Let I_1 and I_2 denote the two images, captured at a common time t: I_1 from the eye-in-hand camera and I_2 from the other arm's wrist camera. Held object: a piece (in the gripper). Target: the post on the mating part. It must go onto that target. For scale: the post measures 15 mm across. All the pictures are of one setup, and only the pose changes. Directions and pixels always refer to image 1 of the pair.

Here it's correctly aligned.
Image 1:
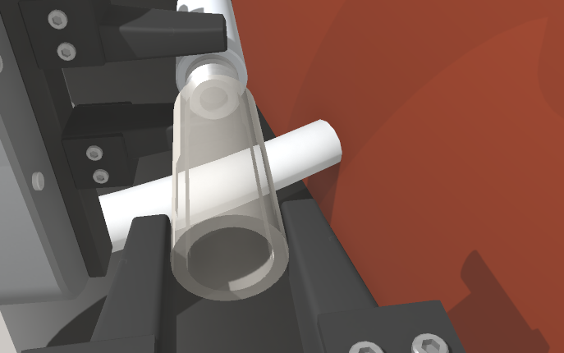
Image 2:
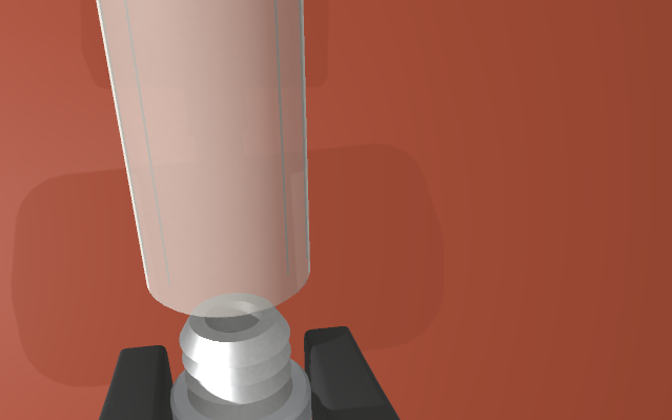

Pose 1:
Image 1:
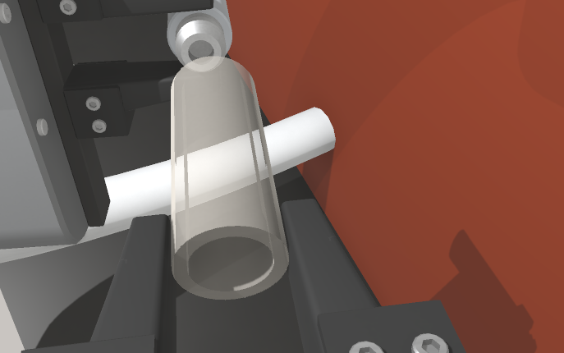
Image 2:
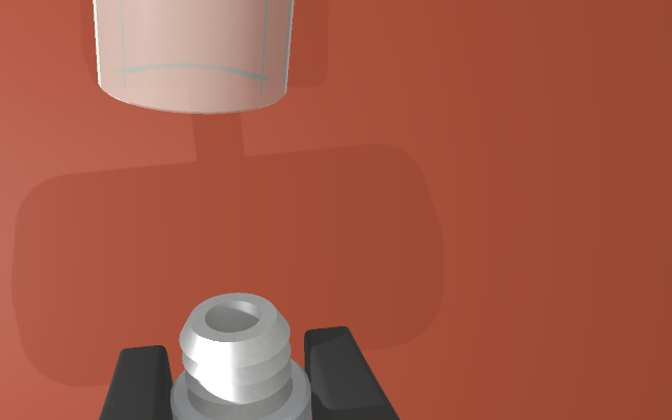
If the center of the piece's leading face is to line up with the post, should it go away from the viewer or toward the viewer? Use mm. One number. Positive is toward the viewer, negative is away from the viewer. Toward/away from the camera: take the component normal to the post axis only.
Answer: -2
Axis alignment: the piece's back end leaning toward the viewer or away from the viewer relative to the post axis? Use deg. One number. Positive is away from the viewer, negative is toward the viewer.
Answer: 7
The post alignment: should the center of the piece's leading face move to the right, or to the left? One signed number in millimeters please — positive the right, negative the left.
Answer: -2
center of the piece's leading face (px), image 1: (213, 92)
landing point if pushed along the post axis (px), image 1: (208, 46)
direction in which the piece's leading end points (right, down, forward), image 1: [-0.13, -0.70, 0.71]

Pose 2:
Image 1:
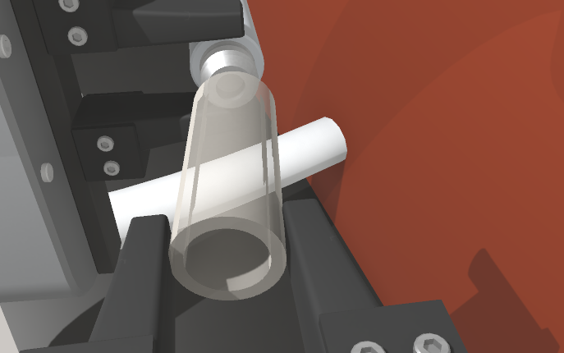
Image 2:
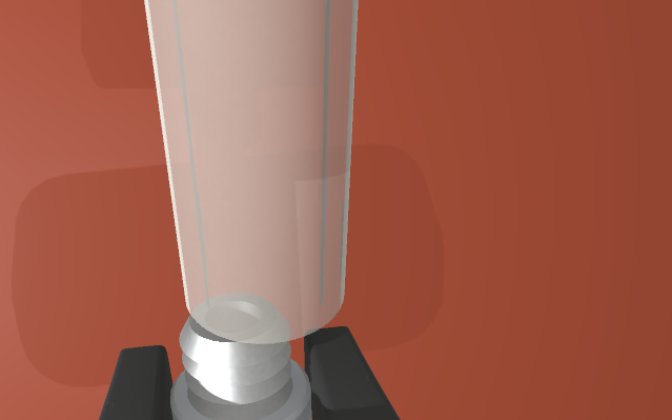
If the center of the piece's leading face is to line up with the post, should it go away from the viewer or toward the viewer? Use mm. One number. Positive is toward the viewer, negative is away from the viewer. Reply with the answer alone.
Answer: 4
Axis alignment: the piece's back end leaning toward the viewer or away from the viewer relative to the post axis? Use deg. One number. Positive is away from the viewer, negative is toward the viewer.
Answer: 0
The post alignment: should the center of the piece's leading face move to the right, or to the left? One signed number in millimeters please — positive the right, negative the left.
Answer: 0
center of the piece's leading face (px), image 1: (234, 108)
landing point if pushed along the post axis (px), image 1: (233, 103)
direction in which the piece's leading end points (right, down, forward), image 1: [-0.02, -0.62, 0.79]
